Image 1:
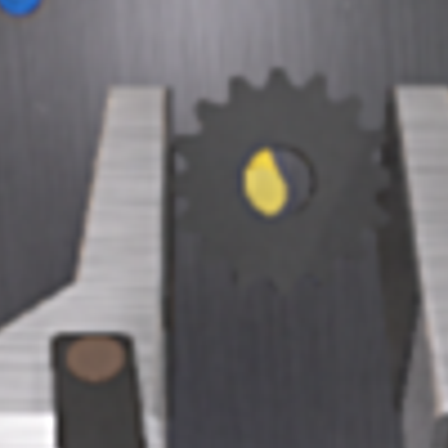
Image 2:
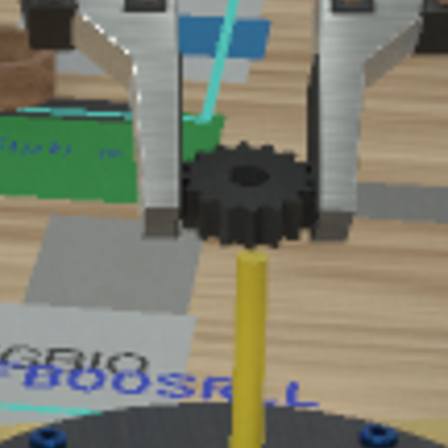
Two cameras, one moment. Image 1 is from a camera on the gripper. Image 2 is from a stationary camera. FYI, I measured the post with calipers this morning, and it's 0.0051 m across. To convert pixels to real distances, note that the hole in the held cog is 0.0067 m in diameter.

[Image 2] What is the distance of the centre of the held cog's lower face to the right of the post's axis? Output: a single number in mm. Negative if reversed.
-1.3

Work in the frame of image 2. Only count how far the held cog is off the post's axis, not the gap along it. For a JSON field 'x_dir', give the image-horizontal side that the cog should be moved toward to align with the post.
right

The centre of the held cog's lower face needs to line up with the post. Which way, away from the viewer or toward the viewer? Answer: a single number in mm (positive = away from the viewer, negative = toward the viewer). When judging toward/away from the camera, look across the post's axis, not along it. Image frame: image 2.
2.0

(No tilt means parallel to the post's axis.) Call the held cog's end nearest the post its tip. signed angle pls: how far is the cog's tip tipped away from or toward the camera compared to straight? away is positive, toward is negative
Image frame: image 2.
+8°

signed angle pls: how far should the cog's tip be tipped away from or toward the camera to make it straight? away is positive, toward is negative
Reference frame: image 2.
-8°
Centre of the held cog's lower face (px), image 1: (277, 182)
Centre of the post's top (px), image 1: (260, 192)
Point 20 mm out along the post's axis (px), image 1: (269, 217)
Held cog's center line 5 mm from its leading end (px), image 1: (279, 181)
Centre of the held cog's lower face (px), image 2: (246, 214)
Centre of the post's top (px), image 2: (252, 256)
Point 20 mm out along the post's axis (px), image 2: (256, 141)
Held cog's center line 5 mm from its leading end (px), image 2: (247, 187)
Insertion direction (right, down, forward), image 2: [0.01, 0.95, 0.32]
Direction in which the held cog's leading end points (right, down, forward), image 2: [0.01, 0.89, 0.45]
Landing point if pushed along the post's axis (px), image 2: (244, 260)
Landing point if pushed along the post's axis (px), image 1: (273, 174)

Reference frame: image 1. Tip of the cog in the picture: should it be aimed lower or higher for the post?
higher

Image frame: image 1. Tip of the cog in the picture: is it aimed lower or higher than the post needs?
lower
